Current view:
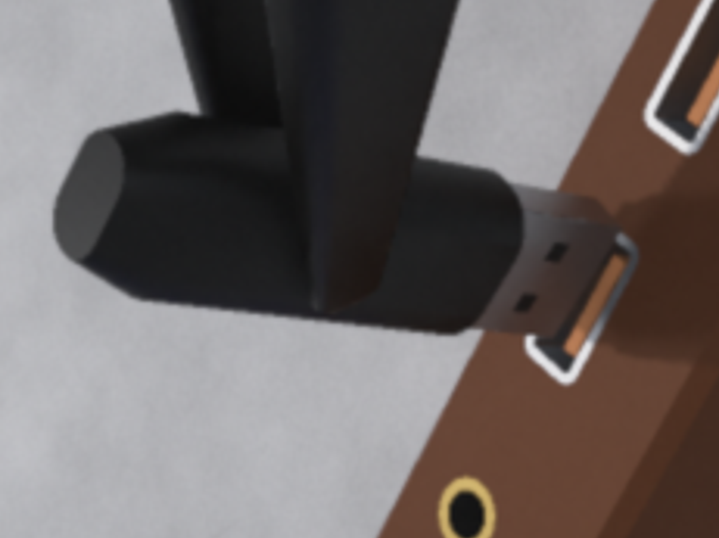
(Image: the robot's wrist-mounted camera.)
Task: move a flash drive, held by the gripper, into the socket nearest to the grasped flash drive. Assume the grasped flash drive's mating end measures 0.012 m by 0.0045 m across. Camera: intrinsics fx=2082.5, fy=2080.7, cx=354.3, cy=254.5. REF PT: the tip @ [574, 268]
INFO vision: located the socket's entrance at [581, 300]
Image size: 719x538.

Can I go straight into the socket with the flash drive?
Not yet. Swing the flash drive's rear end 3° down in the image and 5° closer to the camera, pivoting on its tip. Twist it 5° counterclockwise, as seen from its rear end. Move the flash drive 3 mm down in the image and 1 mm farther from the camera. Then guide it straight in.
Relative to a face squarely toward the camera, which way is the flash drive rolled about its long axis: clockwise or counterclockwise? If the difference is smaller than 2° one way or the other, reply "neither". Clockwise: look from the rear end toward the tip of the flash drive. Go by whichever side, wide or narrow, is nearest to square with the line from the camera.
clockwise
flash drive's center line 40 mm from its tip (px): [189, 210]
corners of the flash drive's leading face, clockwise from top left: [596, 196], [625, 228], [553, 340], [526, 307]
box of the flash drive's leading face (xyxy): [526, 196, 625, 340]
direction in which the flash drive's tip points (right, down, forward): [0.76, 0.11, 0.64]
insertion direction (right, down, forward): [0.71, 0.05, 0.70]
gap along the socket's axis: 3 mm
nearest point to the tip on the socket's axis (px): [562, 299]
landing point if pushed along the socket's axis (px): [593, 270]
